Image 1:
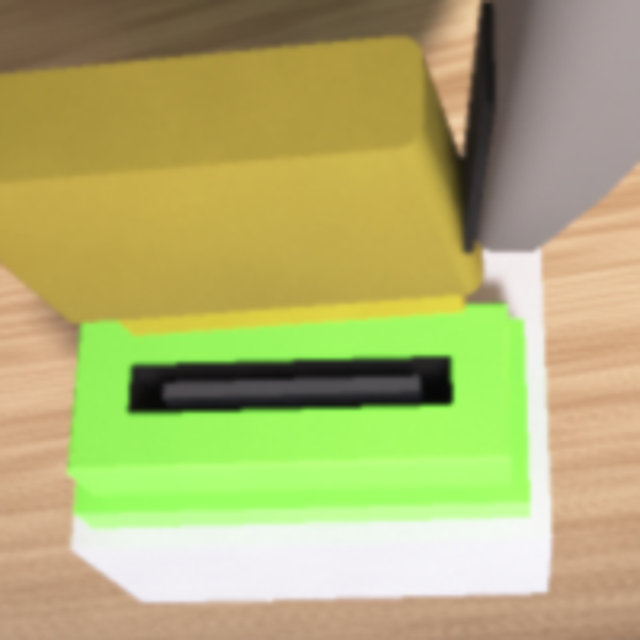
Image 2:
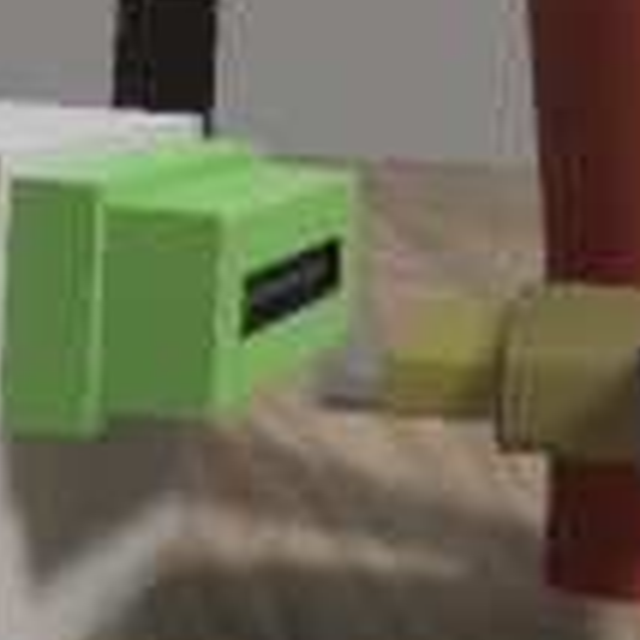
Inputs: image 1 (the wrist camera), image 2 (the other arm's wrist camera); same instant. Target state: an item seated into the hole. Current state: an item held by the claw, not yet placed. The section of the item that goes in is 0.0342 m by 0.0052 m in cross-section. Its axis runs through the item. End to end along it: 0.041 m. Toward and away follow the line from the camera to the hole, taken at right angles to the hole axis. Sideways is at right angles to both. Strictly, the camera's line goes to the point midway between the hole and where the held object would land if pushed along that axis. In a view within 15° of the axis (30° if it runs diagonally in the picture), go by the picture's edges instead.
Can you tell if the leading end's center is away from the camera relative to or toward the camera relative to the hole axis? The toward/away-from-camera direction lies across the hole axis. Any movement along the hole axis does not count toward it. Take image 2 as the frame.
Toward

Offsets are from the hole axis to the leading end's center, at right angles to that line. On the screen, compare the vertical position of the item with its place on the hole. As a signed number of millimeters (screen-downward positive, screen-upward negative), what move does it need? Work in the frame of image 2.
-5.5 mm

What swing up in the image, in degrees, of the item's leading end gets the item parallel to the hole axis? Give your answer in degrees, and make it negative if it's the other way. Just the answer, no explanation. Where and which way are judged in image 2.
1

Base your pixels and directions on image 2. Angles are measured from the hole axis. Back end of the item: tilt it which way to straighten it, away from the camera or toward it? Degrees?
Toward the camera, 7°

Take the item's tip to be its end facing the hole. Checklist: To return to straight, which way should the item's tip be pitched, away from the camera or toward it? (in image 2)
The tip should be pitched 7° away from the camera.
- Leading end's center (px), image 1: (297, 300)
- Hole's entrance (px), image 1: (290, 384)
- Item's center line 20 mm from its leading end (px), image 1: (239, 222)
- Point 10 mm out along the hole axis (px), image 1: (276, 354)
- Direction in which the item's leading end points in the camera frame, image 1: [0.15, 0.37, 0.92]
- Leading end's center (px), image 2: (404, 352)
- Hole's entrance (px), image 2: (295, 283)
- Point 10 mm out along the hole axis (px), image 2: (398, 292)
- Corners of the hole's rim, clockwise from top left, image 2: (243, 275), (342, 234), (339, 290), (239, 341)
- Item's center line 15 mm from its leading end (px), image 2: (566, 363)
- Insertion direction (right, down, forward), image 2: [-0.98, -0.06, 0.20]
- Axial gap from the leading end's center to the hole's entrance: 11.4 mm
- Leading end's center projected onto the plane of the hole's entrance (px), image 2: (286, 341)
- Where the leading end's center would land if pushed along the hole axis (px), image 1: (312, 338)
